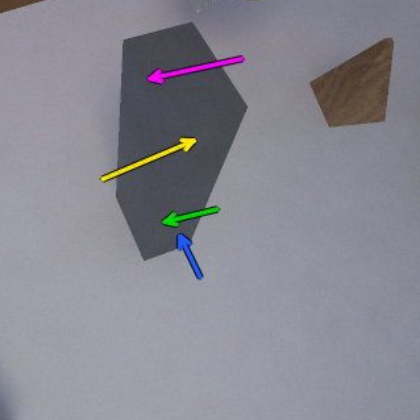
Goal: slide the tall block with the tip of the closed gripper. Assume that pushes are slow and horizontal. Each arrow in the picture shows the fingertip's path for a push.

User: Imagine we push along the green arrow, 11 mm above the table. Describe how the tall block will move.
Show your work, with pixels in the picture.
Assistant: The push goes from (216, 209) to (165, 221).
In the picture, it goes mostly left.
The center of mass is at (163, 164). Projected to the push's height, it's at (153, 209).
The push's line passes below the center of mass.
Pushing left, below the center of mass, turns it clockwise.
Answer: It slides, and turns clockwise by about 35° (seen from above).
